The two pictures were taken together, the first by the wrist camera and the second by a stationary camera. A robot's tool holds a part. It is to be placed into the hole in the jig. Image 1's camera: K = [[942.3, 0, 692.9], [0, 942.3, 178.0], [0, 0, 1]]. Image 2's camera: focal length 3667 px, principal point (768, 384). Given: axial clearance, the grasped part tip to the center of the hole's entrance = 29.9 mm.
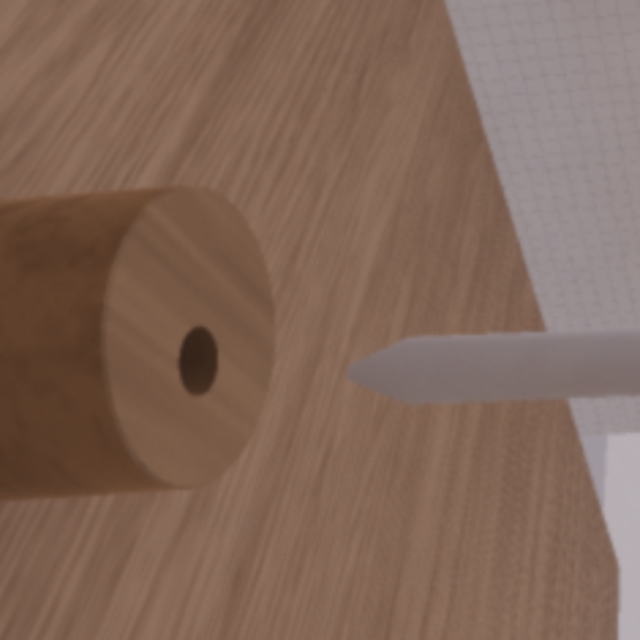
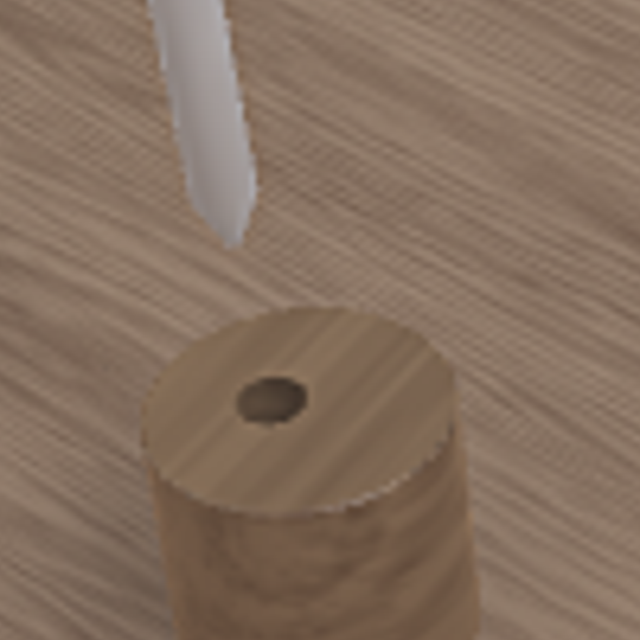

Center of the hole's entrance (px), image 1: (199, 361)
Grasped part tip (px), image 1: (350, 372)
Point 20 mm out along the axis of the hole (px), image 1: (308, 353)
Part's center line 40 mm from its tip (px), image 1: (582, 363)
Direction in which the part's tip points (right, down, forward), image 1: [-1.00, 0.04, 0.03]
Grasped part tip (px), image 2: (233, 241)
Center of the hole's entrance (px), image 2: (271, 400)
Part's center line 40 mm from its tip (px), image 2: (194, 45)
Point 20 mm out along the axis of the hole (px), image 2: (258, 309)
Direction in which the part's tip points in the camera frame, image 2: [0.06, 0.75, 0.66]
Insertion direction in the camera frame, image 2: [0.02, 0.76, 0.65]
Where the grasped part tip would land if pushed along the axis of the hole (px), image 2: (253, 379)
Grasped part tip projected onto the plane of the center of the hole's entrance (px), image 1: (180, 384)

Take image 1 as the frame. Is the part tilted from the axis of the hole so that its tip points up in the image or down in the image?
Up

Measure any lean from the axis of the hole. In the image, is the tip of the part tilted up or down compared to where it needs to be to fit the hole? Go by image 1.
up

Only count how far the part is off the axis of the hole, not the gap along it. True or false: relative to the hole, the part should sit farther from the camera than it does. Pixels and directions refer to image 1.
True

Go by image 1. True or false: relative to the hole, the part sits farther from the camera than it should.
False

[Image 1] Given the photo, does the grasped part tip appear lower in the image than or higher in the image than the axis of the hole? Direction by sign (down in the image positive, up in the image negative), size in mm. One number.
3.9

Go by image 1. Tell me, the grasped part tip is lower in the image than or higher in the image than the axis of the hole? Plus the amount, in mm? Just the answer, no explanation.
Lower, 3.9 mm

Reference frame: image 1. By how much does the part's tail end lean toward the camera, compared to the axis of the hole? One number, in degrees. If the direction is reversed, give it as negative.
-1.1

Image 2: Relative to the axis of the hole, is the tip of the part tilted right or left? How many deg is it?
Right, 2.1°

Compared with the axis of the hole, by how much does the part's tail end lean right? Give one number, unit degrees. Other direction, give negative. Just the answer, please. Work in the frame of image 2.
-2.1
